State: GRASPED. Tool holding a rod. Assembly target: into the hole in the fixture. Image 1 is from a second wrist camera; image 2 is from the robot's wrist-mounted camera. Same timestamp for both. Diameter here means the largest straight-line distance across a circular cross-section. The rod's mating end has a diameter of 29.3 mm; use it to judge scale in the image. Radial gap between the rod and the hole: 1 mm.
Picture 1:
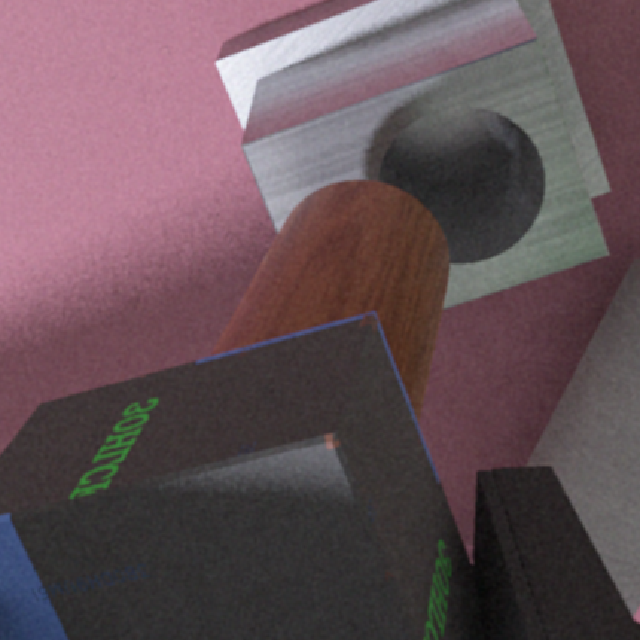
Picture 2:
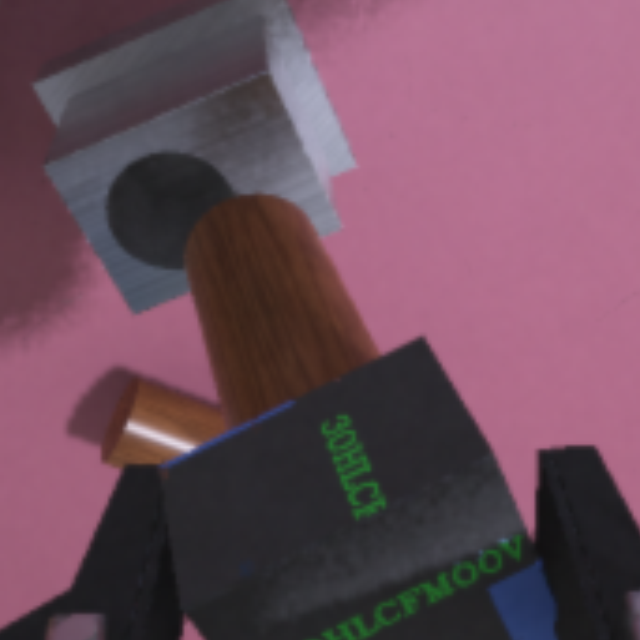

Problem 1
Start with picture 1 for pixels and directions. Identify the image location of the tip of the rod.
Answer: (362, 262)
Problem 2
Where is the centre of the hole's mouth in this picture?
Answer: (460, 187)
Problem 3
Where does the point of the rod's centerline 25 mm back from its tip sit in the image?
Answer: (339, 322)
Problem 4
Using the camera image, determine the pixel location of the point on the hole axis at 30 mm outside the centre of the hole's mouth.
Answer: (474, 245)
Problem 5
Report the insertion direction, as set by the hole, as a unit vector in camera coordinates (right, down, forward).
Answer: [0.07, -0.36, 0.93]
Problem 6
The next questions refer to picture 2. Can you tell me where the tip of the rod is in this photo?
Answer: (252, 255)
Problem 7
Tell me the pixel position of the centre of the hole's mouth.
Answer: (172, 212)
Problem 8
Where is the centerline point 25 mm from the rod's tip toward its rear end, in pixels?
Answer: (275, 313)
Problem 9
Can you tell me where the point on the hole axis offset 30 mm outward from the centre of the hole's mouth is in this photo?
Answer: (166, 271)
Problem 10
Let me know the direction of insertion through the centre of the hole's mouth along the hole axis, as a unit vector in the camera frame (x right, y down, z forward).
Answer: [-0.12, -0.48, 0.87]
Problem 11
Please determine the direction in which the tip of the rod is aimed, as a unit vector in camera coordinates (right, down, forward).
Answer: [-0.26, -0.47, 0.84]
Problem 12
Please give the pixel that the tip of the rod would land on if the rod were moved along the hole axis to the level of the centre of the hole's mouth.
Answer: (248, 196)
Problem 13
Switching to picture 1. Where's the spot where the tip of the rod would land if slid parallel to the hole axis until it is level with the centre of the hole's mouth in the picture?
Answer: (360, 200)
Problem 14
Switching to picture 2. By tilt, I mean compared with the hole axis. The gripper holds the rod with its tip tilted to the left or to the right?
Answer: The tip is tilted to the left.
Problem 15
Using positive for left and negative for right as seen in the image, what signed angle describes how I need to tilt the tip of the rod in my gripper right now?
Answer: -8°
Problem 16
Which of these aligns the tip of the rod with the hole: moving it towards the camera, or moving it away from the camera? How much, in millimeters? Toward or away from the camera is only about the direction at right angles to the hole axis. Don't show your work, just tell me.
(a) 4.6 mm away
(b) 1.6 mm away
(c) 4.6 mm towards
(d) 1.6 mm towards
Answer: a
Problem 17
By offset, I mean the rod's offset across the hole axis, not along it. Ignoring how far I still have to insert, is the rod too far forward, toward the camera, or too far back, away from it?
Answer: It's too far forward.
